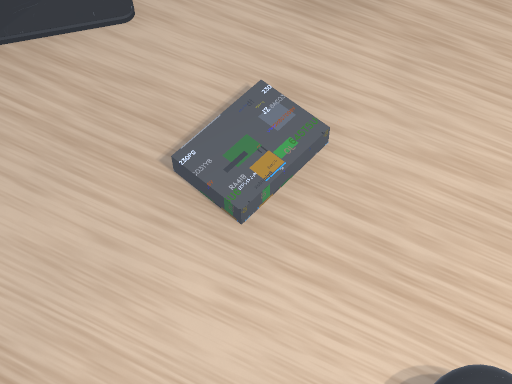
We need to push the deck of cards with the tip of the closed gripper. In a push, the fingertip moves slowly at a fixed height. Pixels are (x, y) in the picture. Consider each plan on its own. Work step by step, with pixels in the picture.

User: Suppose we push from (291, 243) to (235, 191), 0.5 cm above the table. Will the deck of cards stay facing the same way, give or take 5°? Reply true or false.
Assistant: Center of mass: (251, 149)
Looking along the push, its line passes 3.0 cm left of the center of mass.
Pushing on the left turns it clockwise.
Answer: false

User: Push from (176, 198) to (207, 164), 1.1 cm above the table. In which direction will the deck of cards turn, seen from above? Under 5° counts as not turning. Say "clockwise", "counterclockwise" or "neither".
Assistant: Center of mass: (251, 149)
Looking along the push, its line passes 1.7 cm left of the center of mass.
Pushing on the left turns it clockwise.
Answer: clockwise

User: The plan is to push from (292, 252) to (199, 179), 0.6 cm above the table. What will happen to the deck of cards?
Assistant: Center of mass: (251, 149)
Looking along the push, its line passes 4.2 cm left of the center of mass.
Pushing on the left turns it clockwise.
Answer: It slides, and turns clockwise by about 40° (seen from above).

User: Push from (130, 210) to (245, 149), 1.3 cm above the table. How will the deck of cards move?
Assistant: Center of mass: (251, 149)
The line of the push goes through the center of mass.
That leaves almost no lever to turn it.
Answer: It slides along with almost no turn.

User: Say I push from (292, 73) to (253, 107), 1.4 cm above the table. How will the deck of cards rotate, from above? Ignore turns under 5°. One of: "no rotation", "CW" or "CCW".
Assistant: Center of mass: (251, 149)
Looking along the push, its line passes 2.2 cm right of the center of mass.
Pushing on the right turns it counterclockwise.
Answer: CCW

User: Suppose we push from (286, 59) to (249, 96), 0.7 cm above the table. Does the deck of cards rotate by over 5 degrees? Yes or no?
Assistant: Center of mass: (251, 149)
Looking along the push, its line passes 3.2 cm right of the center of mass.
Pushing on the right turns it counterclockwise.
Answer: Yes
